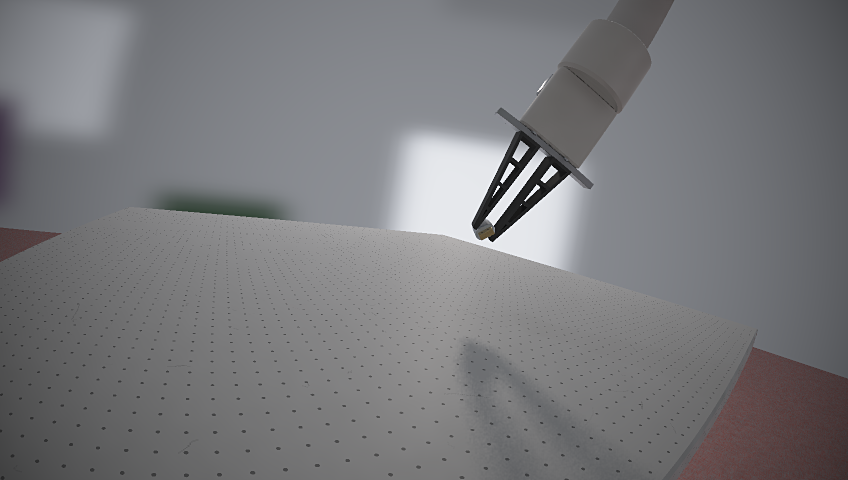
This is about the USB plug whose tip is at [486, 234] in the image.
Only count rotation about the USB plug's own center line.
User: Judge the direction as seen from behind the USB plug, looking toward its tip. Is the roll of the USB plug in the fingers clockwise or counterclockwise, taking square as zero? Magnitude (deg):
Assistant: Counterclockwise, 26 degrees
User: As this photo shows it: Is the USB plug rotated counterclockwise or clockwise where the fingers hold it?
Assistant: Clockwise
